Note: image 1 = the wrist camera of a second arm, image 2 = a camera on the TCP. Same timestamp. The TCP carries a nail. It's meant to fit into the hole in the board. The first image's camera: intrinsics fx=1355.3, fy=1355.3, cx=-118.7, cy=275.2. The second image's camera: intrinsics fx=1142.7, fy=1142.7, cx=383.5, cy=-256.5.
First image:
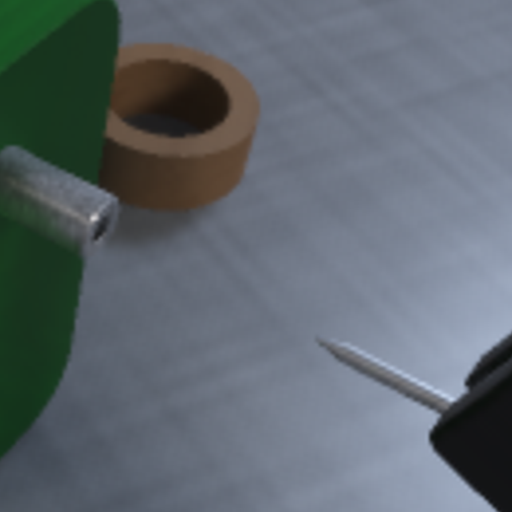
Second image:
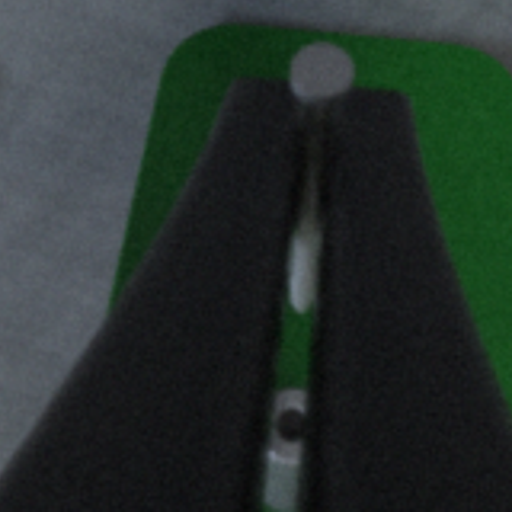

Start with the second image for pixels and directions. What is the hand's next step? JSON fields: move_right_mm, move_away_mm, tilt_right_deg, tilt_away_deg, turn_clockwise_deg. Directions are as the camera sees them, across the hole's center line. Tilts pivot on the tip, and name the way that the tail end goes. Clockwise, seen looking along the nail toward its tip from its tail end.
{"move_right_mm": 0.3, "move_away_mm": 0.0, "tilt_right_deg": 0, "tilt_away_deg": 0, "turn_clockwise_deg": 0}
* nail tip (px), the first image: (315, 338)
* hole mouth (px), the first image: (102, 229)
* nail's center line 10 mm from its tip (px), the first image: (413, 388)
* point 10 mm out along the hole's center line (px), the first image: (185, 272)
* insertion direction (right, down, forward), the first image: [-0.77, -0.46, 0.44]
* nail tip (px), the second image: (300, 312)
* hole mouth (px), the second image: (292, 423)
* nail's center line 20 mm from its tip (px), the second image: (311, 192)
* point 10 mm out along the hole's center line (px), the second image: (296, 381)
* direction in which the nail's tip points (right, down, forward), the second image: [-0.09, 0.78, 0.62]
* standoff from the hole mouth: 24.2 mm
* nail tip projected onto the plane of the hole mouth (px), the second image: (289, 423)
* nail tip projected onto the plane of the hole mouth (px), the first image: (104, 227)
